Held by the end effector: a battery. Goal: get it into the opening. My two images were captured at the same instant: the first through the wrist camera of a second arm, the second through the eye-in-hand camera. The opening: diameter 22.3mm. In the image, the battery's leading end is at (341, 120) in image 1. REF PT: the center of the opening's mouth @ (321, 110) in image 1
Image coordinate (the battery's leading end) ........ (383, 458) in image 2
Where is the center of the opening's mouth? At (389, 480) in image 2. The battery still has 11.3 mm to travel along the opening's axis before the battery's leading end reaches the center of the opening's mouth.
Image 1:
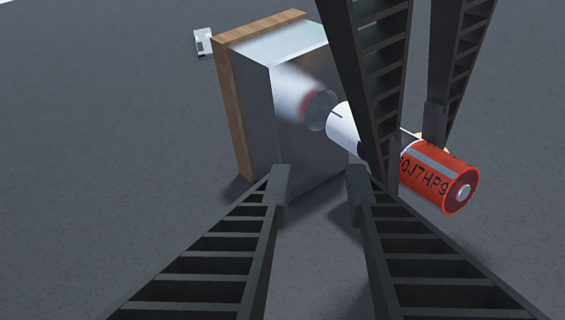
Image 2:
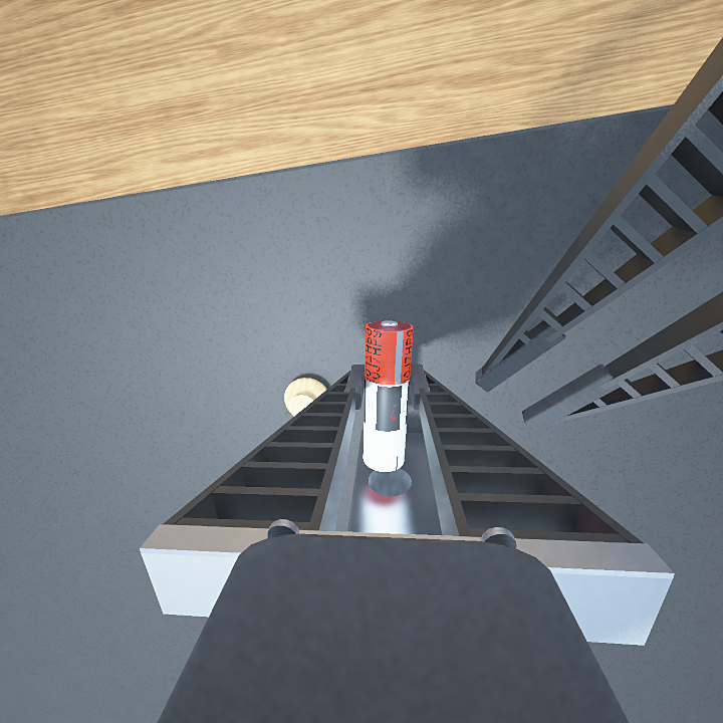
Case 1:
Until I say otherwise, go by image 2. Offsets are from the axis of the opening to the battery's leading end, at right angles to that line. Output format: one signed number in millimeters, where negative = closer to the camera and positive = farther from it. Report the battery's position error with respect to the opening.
2.7
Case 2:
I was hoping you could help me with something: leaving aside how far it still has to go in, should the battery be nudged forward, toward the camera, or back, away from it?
forward
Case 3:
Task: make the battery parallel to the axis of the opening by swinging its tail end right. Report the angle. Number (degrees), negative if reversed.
-3
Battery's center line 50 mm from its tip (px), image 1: (420, 167)
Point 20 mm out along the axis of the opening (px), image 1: (349, 125)
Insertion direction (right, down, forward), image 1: [-0.59, -0.43, 0.69]
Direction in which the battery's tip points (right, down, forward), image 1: [-0.55, -0.45, 0.70]
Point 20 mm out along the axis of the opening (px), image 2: (389, 447)
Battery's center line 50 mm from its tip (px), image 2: (387, 368)
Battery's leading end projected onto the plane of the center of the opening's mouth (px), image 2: (383, 476)
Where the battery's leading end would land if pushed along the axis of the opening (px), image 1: (326, 112)
